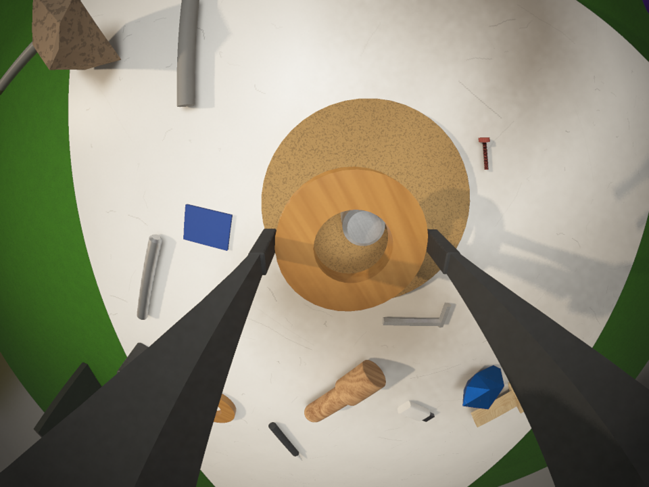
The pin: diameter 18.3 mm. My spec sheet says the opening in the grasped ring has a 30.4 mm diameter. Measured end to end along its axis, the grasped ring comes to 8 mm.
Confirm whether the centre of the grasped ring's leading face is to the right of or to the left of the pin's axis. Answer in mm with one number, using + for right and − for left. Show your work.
Leading end at x=351, y=240, pin at x=364, y=227
Gap along the axis ≈ 6.4 mm
Pushed straight on, it lands at x=350, y=234
Its miss has a component of 15.8 px left
Scale that way ≈ 2.38 px/mm
Offset = 15.8 / 2.38 = 6.6 mm
Final answer: -6.6
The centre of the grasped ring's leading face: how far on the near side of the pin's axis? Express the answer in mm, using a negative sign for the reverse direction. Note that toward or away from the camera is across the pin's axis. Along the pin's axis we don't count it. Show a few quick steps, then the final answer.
Leading end at x=351, y=240, pin at x=364, y=227
Gap along the axis ≈ 6.4 mm
Pushed straight on, it lands at x=350, y=234
Its miss has a component of 3.0 px to the far side
Scale that way ≈ 2.23 px/mm
Offset = 3.0 / 2.23 = 1.3 mm
Final answer: -1.3
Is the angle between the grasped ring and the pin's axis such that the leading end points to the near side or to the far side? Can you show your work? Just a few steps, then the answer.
Leading end at x=351, y=240
10 mm back along its center line: x=354, y=251
If it were straight, that would be at x=353, y=250
The difference has a component of 0.9 px to the far side
At about 2.48 px/mm, that's 0.9 / 2.48 = 0.4 mm
Its rear end leans asin(0.4 / 10) = 2° that way, so its leading end points to the near side
Final answer: near side
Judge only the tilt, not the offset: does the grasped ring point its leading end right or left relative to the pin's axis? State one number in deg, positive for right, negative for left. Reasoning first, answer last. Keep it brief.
Leading end at x=351, y=240
10 mm back along its center line: x=354, y=251
If it were straight, that would be at x=353, y=250
The difference has a component of 1.3 px right
At about 2.73 px/mm, that's 1.3 / 2.73 = 0.5 mm
Its rear end leans asin(0.5 / 10) = 3° that way, so its leading end points left
Final answer: -3
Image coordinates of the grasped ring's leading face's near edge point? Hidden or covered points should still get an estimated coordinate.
x=329, y=170
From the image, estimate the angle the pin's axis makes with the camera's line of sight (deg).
21 degrees
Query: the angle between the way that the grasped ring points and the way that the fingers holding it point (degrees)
3 degrees
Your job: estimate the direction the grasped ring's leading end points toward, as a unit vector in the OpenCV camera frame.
[-0.04, -0.40, 0.91]
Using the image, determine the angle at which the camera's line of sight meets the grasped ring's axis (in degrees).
25 degrees
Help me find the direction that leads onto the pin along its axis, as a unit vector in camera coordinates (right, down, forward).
[0.01, -0.39, 0.92]
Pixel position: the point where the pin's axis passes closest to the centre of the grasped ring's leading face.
x=366, y=232
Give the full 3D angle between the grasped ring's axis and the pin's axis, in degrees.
3 degrees
